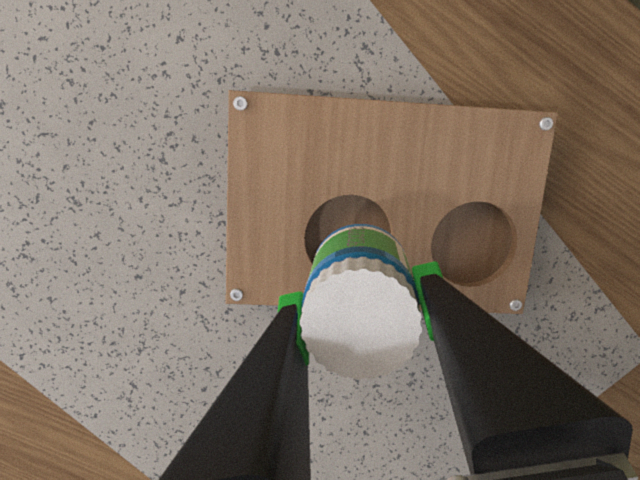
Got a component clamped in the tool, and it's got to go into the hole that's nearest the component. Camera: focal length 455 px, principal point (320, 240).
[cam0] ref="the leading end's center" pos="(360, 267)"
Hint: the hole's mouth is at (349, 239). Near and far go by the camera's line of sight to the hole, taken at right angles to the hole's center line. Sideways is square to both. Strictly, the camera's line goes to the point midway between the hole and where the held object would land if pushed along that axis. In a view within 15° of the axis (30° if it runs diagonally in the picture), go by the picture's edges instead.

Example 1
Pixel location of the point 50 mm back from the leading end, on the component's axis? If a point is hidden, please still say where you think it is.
(360, 318)
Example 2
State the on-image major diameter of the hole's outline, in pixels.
90 px
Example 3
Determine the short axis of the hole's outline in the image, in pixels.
86 px
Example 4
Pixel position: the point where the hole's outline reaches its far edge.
(368, 276)
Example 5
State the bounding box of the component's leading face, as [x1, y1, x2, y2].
[318, 227, 402, 306]
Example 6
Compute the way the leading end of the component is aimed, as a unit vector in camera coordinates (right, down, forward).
[0.09, -0.27, 0.96]
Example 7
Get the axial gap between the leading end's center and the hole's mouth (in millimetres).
28.2 mm
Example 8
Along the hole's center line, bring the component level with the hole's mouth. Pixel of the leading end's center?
(352, 251)
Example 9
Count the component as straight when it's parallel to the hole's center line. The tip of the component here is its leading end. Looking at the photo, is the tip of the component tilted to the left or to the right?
To the right.
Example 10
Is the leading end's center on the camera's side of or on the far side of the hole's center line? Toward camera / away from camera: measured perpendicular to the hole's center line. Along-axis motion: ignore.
far side
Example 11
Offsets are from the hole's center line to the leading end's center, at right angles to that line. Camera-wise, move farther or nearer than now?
Nearer
